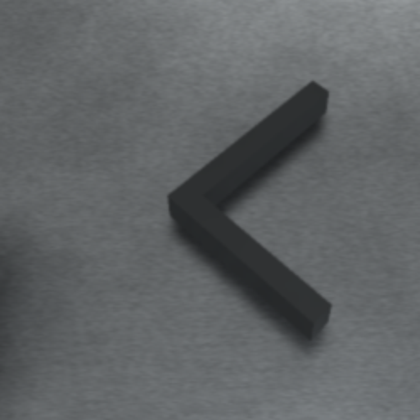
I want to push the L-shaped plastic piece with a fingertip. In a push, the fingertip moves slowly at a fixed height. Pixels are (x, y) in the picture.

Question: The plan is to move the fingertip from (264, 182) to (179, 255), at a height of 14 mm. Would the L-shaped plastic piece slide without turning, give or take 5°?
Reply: Yes.
